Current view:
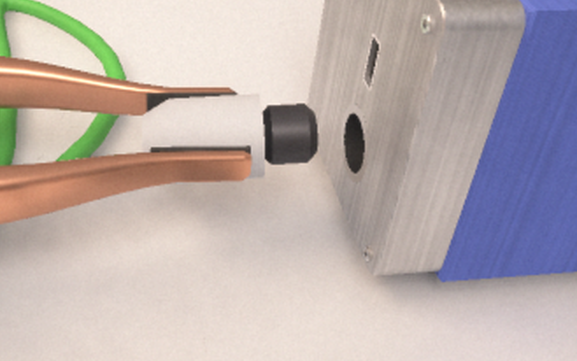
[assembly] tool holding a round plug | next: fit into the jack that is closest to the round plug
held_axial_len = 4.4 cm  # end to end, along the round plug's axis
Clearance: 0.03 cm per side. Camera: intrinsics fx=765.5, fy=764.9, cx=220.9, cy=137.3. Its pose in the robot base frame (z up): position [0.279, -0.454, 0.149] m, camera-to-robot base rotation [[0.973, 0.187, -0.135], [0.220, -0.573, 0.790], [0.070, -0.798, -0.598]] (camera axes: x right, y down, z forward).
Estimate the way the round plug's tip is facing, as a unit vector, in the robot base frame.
[0.96, 0.28, 0.10]
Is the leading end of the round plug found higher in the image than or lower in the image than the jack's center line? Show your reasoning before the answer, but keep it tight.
Tip at (314, 132), jack at (354, 143)
Gap along the axis ≈ 11.5 mm
Pushed straight in, it lands at (357, 130)
Its miss has a component of 12.0 px up in the image
Scale that way ≈ 3.8 px/mm
Offset = 12.0 / 3.8 = 3.2 mm
=> higher
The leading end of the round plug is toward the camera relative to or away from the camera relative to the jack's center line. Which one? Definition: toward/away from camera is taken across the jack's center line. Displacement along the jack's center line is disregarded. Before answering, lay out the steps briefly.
Tip at (314, 132), jack at (354, 143)
Gap along the axis ≈ 11.5 mm
Pushed straight in, it lands at (357, 130)
Its miss has a component of 3.6 px toward the camera
Scale that way ≈ 1.29 px/mm
Offset = 3.6 / 1.29 = 2.8 mm
=> toward
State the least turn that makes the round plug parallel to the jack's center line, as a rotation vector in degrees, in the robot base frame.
[-2, 5, 6]
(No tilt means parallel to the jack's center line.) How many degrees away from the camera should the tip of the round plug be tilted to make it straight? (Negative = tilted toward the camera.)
8°
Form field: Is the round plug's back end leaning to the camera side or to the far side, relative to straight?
The back end leans 8° to the far side.
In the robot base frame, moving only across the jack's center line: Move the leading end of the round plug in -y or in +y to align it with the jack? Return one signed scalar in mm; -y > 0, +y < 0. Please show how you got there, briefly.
Move down in the image ≈ 3.2 mm, along [0.23, -0.57, -0.79]
Move away from the camera ≈ 2.8 mm, along [-0.29, 0.73, -0.61]
y: 3.2 × -0.57 + 2.8 × 0.73 = 0.2 mm
=> -0.2
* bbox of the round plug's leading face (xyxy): [311, 111, 318, 153]
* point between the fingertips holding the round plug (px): (242, 131)
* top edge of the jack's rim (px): (352, 112)
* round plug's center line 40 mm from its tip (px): (159, 141)
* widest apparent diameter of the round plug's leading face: 42 px
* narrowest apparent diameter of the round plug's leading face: 6 px
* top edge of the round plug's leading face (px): (313, 111)
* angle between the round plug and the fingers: 7°
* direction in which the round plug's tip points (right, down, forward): [1.00, -0.06, 0.03]
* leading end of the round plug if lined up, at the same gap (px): (312, 144)
